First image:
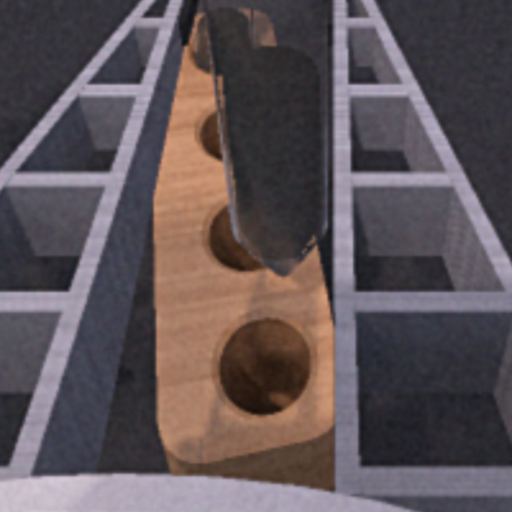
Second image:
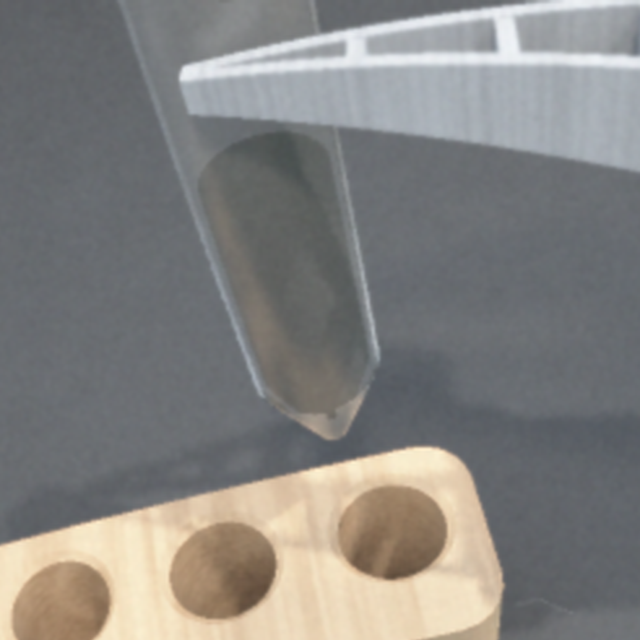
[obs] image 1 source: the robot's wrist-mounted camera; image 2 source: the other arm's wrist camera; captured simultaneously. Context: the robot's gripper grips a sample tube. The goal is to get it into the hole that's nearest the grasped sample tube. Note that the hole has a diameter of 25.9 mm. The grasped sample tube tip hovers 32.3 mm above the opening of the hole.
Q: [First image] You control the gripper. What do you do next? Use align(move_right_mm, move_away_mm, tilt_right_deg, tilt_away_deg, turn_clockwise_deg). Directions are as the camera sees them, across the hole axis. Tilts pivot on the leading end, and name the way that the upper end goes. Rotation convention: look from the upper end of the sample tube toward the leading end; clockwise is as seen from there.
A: align(-5.8, -9.7, 2, -4, 0)
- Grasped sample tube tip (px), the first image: [283, 266]
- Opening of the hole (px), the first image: [265, 361]
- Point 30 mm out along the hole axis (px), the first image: [262, 309]
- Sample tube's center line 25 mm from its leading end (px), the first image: [279, 207]
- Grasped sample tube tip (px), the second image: [333, 427]
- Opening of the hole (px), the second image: [391, 526]
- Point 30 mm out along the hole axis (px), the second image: [384, 450]
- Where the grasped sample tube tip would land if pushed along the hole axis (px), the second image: [348, 510]
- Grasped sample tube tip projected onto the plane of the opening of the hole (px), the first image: [284, 324]
